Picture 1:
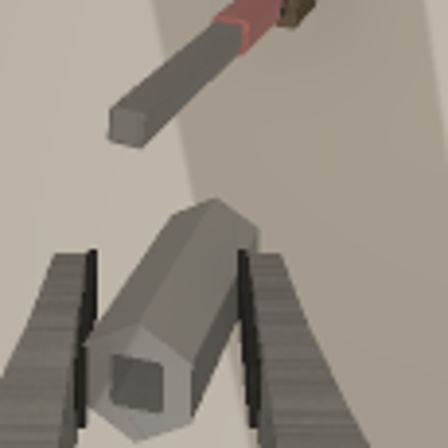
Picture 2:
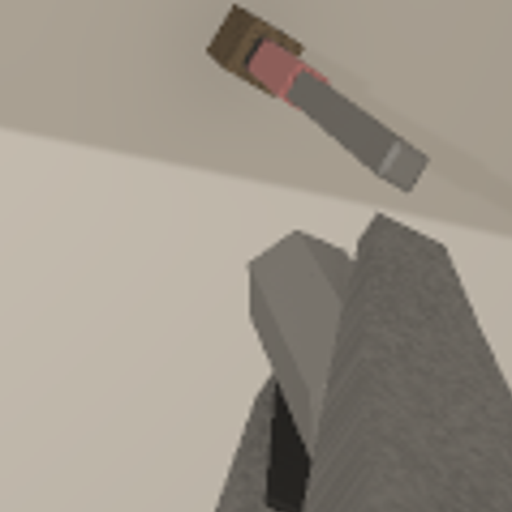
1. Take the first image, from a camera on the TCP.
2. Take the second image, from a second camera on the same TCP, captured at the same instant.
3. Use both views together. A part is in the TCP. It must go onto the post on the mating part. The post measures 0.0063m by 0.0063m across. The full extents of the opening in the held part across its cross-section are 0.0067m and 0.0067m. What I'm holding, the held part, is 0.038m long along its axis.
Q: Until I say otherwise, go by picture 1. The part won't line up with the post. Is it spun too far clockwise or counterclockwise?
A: It's spun 4.6° too far counterclockwise.

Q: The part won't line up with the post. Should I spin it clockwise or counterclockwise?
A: Spin it 4.6° clockwise.

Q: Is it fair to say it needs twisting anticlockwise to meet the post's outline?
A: No

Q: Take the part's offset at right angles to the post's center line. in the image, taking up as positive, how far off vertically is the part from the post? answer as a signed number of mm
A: -12.2 mm

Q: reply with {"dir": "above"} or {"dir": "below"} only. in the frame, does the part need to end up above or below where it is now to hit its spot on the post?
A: {"dir": "above"}

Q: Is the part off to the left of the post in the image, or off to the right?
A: It's off to the right.

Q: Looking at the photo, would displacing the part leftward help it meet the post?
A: Yes

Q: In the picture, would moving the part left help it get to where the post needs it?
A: Yes

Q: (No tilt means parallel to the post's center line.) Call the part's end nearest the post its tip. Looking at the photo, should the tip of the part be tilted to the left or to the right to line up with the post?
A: To the right.

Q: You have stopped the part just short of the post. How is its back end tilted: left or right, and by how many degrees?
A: Right, 3.0°

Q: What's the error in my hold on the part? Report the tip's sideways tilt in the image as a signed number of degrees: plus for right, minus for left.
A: -3.0°
